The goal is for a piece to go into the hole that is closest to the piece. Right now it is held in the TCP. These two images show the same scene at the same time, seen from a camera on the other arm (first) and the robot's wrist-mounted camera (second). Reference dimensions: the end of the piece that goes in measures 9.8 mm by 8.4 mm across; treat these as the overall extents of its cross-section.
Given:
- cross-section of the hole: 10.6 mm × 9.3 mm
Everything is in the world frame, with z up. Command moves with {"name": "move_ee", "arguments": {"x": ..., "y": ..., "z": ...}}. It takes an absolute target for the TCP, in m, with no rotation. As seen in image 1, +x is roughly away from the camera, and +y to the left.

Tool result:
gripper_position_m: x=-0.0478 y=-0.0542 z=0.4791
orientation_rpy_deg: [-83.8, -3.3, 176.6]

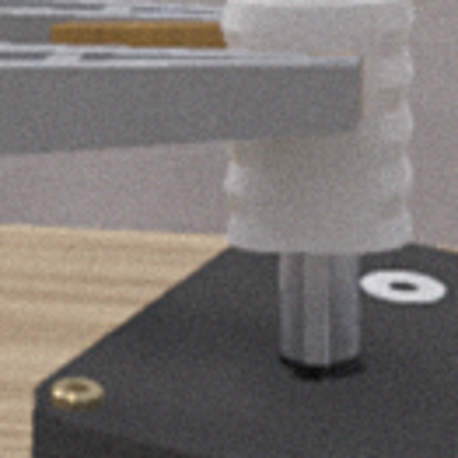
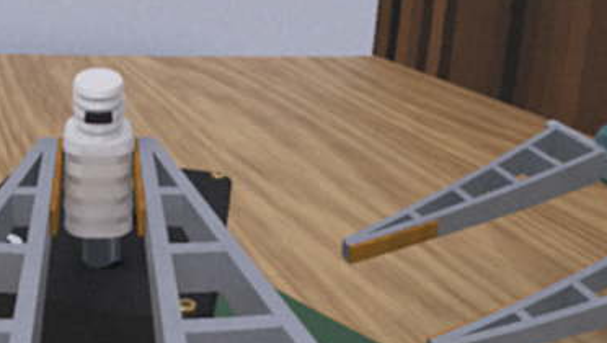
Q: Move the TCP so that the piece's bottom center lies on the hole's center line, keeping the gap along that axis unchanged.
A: {"name": "move_ee", "arguments": {"x": -0.0493, "y": -0.0546, "z": 0.4791}}
